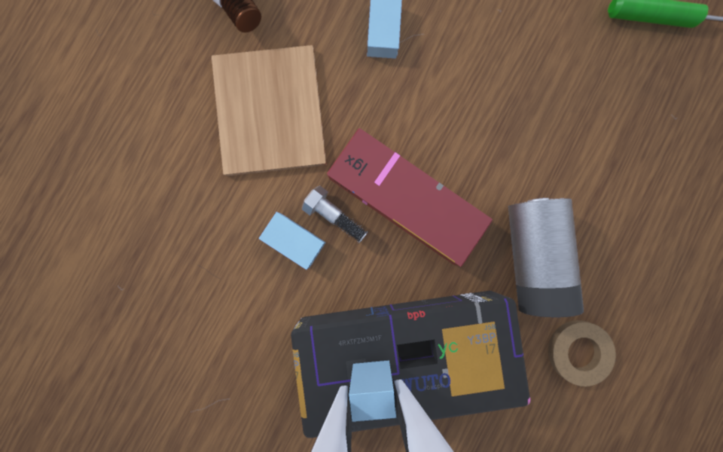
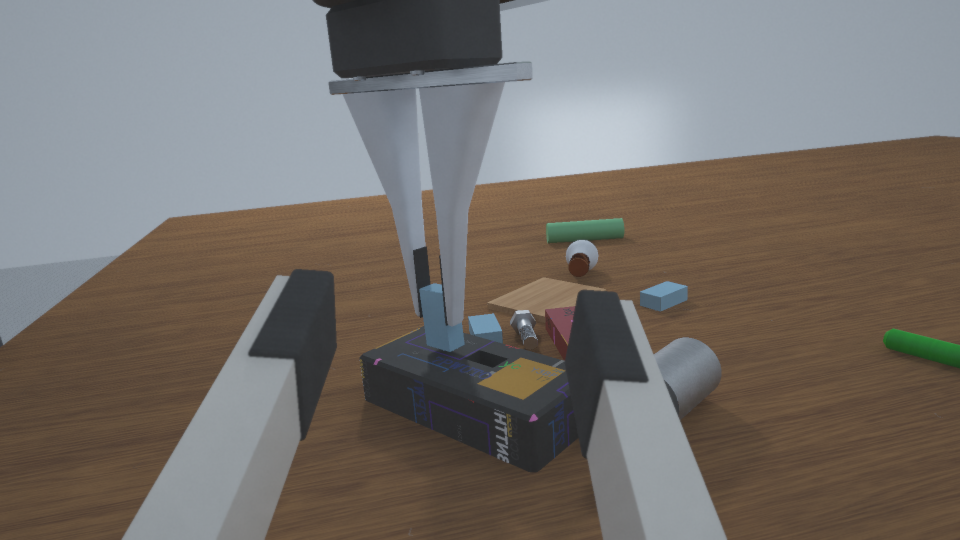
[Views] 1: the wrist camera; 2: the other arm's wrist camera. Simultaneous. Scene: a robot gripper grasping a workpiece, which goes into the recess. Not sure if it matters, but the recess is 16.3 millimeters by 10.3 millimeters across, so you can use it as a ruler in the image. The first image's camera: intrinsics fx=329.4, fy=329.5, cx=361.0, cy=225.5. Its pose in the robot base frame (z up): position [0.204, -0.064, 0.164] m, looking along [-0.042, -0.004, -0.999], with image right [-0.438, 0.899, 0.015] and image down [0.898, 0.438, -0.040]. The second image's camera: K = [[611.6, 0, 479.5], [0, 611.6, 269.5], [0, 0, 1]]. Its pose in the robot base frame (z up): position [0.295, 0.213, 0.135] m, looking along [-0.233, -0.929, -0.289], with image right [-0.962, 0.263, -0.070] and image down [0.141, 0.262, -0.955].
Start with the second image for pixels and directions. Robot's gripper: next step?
Twist the workpiece 2° counterclockwise, as seen from its tail end. Move the workpiece 17 mm right and 11 mm towards the camera. Then slide it straight in.

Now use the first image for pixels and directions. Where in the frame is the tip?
(372, 372)

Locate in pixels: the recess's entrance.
(417, 354)

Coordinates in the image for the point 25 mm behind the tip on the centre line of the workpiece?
(372, 403)

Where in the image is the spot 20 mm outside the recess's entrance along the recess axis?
(427, 373)

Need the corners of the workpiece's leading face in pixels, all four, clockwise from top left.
(353, 363), (389, 360), (391, 382), (355, 385)

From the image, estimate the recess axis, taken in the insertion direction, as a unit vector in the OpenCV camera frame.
[-0.01, 0.04, 1.00]

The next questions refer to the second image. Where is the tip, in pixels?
(445, 345)

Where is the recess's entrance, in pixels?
(486, 358)

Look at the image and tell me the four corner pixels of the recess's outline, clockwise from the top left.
(464, 358), (479, 350), (508, 358), (493, 367)

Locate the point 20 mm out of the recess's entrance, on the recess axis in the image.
(482, 315)

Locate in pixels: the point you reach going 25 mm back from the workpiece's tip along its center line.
(438, 291)

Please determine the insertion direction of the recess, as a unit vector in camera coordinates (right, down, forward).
[0.07, 0.95, 0.29]

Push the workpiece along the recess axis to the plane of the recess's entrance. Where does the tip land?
(446, 351)

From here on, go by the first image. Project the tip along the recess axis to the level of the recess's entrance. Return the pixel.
(371, 370)
